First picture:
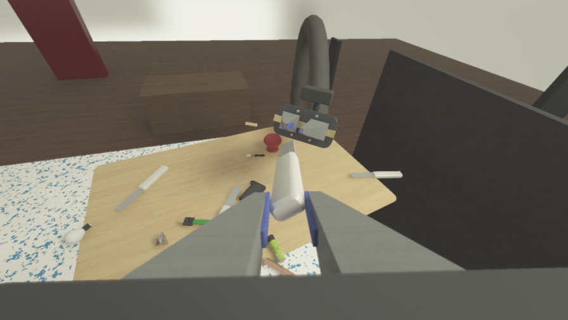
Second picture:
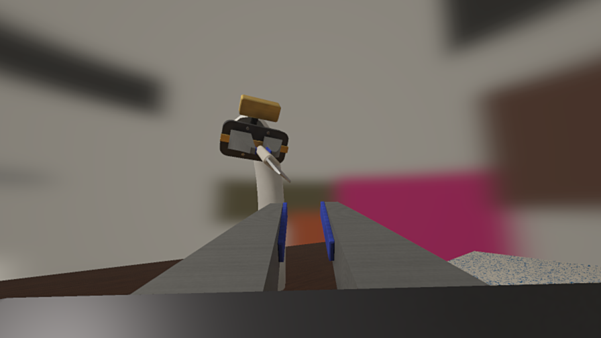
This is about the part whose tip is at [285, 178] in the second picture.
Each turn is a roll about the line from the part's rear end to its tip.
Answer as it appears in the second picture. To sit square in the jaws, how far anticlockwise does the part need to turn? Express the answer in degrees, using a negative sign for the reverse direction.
30
